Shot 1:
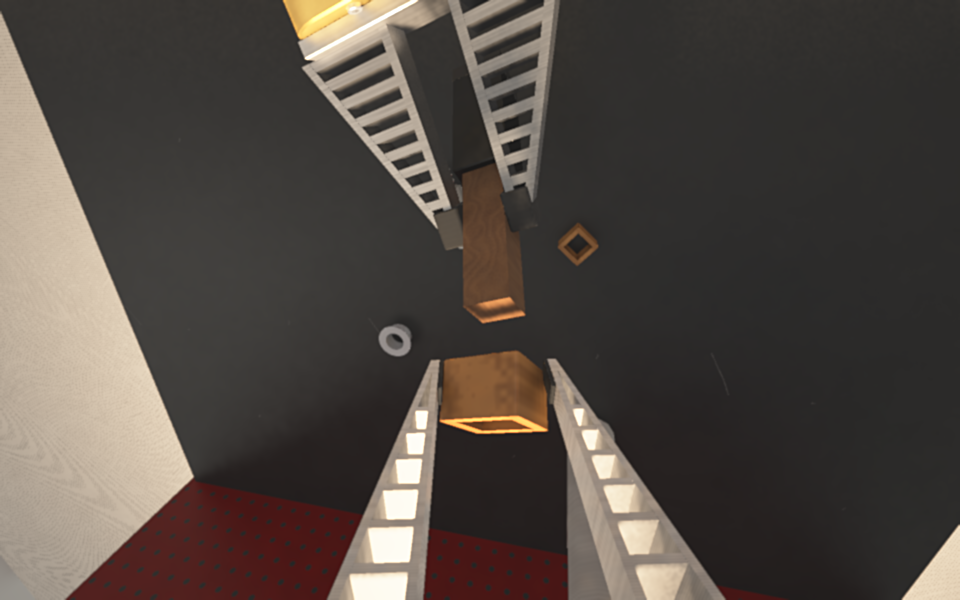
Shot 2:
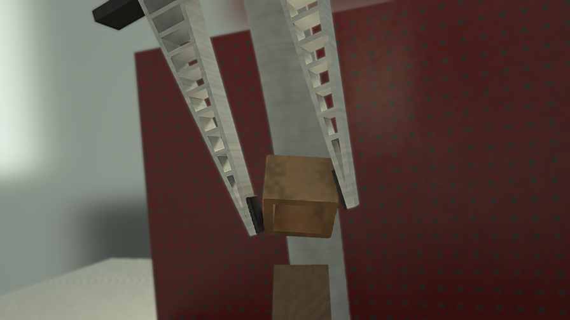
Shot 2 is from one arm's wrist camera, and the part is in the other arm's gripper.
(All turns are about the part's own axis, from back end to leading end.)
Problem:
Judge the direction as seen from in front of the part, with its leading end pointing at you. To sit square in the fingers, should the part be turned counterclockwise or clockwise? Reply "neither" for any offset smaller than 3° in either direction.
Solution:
Counterclockwise
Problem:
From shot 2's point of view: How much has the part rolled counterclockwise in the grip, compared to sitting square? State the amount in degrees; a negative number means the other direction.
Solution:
-29
